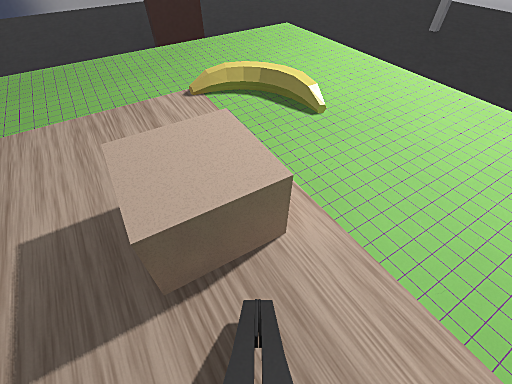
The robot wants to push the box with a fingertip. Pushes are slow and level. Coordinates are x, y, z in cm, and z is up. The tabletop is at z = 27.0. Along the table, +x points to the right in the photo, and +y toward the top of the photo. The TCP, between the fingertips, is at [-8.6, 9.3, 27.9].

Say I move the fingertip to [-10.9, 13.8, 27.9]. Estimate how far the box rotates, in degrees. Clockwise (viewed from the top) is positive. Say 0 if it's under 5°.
0
